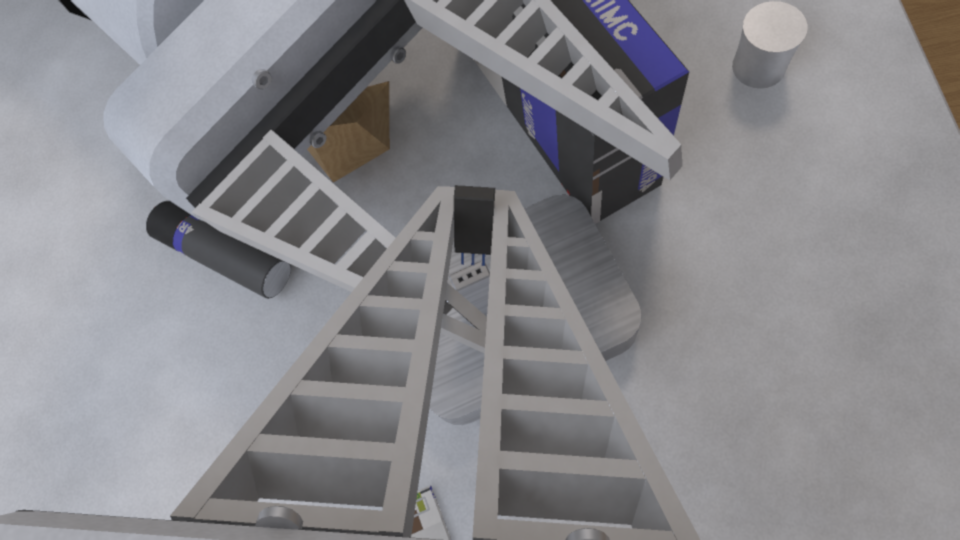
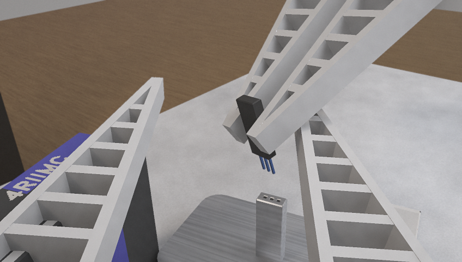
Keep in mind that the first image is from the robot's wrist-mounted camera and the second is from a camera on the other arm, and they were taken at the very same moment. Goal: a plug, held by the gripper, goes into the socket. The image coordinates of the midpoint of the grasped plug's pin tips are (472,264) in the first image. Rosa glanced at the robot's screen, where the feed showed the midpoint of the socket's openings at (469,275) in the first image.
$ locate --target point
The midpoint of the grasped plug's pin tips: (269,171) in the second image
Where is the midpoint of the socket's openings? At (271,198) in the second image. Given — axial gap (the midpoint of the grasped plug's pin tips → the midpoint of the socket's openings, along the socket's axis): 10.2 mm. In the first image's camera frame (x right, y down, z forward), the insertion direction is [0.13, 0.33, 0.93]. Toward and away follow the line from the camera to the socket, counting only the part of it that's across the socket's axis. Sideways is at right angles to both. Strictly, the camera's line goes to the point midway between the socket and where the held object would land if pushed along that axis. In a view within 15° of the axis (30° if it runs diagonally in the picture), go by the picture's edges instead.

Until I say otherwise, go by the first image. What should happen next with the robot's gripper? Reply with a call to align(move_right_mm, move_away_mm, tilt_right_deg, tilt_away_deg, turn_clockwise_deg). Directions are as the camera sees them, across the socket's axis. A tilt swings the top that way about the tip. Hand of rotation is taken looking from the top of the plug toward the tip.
align(-1.9, 1.6, -13, -8, -26)
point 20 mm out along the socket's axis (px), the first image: (456,247)
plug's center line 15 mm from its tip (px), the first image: (473,229)
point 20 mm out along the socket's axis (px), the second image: (273,150)
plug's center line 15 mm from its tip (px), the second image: (258,134)
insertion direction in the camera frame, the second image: [0.02, 0.88, 0.47]
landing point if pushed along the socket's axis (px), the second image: (268,194)
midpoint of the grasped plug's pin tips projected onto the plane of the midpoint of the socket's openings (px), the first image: (478,277)
